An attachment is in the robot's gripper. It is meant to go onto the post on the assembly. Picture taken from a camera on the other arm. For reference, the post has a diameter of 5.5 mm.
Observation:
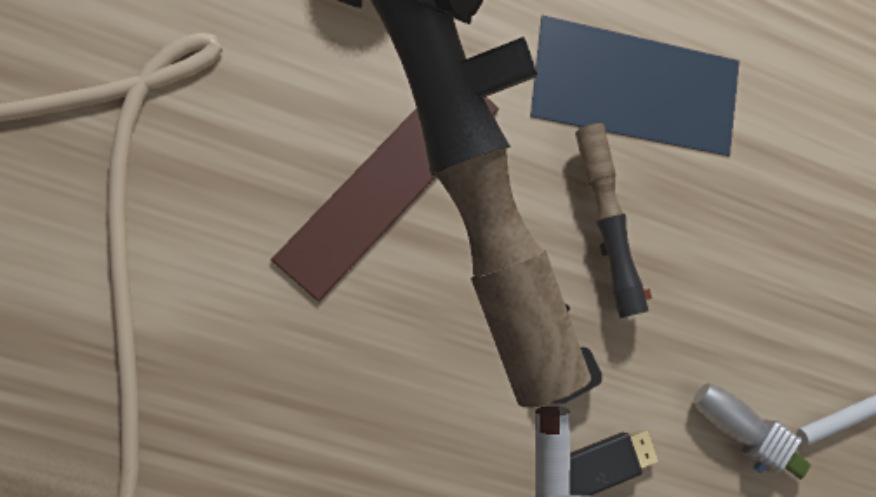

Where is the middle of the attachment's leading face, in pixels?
(554, 392)

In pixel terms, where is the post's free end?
(552, 411)

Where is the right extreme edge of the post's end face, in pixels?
(570, 411)

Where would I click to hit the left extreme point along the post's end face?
(535, 410)

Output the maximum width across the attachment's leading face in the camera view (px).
78 px

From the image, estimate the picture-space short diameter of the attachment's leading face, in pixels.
18 px

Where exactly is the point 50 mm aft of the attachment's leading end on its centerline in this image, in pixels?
(439, 74)

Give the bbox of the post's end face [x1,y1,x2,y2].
[535, 405, 570, 416]

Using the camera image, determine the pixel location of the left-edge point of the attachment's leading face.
(518, 404)

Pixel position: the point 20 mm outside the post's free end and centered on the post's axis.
(553, 283)

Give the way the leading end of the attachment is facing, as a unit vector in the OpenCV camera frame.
[0.34, 0.92, 0.21]

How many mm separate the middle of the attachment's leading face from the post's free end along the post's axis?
2.5 mm

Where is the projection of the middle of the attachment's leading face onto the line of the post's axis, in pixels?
(552, 395)

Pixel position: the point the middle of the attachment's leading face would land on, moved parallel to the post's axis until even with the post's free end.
(554, 407)

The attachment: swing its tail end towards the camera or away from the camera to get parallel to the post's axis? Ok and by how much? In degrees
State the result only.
towards, 3°

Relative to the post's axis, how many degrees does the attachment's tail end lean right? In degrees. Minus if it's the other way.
-20

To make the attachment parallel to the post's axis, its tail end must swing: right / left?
right

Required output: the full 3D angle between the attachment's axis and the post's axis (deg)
20°
